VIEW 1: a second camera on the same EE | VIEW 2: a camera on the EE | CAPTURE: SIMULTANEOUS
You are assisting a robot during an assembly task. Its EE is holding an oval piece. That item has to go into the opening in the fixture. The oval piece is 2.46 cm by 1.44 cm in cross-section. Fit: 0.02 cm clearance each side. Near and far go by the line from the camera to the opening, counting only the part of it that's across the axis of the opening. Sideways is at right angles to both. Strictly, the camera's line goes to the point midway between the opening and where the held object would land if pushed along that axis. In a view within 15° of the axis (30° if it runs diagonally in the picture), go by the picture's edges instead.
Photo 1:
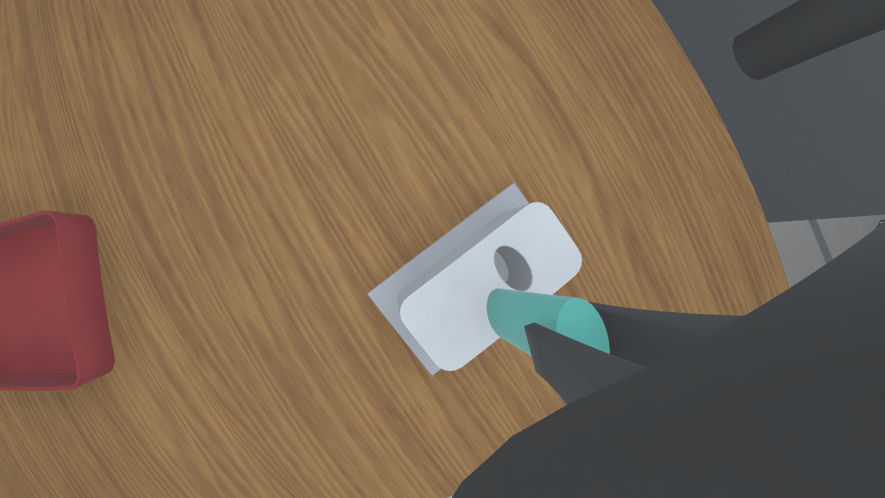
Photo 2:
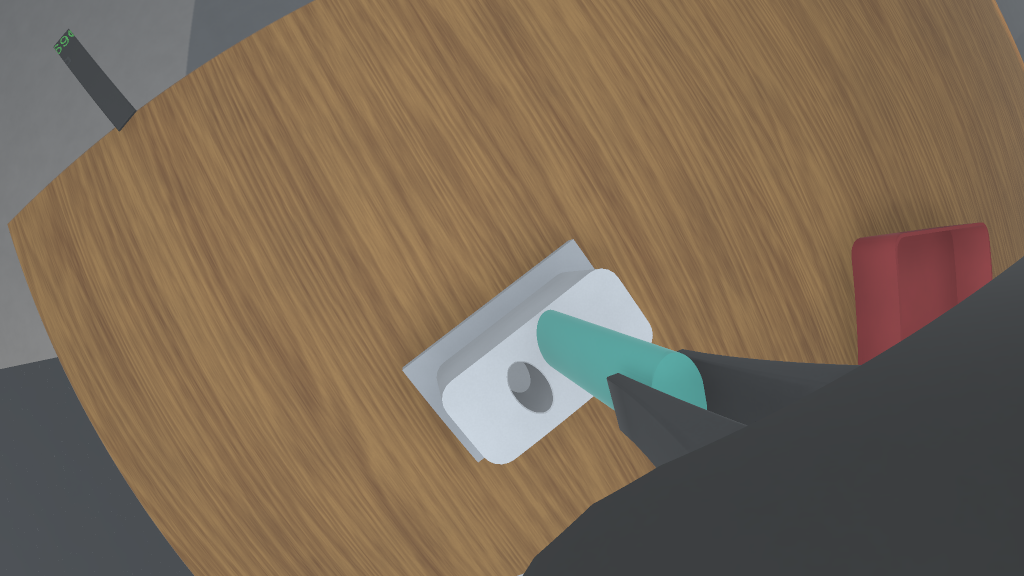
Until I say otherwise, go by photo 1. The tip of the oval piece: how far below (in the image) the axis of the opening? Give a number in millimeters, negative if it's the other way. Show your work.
Leading end at (503, 314), opening at (513, 268)
Gap along the axis ≈ 9.1 mm
Pushed straight in, it lands at (498, 311)
Its miss has a component of 45.6 px toward the bottom of the picture
Scale that way ≈ 2.09 px/mm
Offset = 45.6 / 2.09 = 21.8 mm
Answer: 21.8
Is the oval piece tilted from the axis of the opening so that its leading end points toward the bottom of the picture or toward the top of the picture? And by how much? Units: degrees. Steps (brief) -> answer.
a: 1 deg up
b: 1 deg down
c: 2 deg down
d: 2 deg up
Leading end at (503, 314)
30 mm back along its center line: (520, 320)
If it were straight, that would be at (522, 324)
The difference has a component of 3.3 px toward the top of the picture
At about 2.54 px/mm, that's 3.3 / 2.54 = 1.3 mm
Its rear end leans asin(1.3 / 30) = 2° that way, so its leading end points toward the bottom of the picture
Answer: c
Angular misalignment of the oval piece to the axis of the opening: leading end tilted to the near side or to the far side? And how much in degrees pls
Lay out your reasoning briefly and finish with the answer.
Leading end at (503, 314)
30 mm back along its center line: (520, 320)
If it were straight, that would be at (522, 324)
The difference has a component of 3.8 px to the near side
At about 2.38 px/mm, that's 3.8 / 2.38 = 1.6 mm
Its rear end leans asin(1.6 / 30) = 3° that way, so its leading end points to the far side
Answer: far side, 3 deg
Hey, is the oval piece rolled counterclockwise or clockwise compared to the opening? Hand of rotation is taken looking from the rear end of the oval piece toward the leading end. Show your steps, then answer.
Across its leading end, its midline runs from (495, 289) to (510, 338)
Matched to the opening, that would run from (487, 293) to (518, 334)
So it's rolled about 21° clockwise
Answer: clockwise
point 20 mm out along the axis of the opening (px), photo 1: (526, 270)
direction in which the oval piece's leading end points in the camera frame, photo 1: [-0.09, 0.06, 0.99]
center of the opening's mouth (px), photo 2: (530, 387)
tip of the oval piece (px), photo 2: (555, 340)
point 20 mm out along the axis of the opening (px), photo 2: (542, 398)
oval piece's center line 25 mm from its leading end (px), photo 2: (577, 351)
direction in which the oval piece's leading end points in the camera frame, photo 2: [-0.22, -0.06, 0.97]
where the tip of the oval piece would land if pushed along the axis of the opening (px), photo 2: (549, 337)
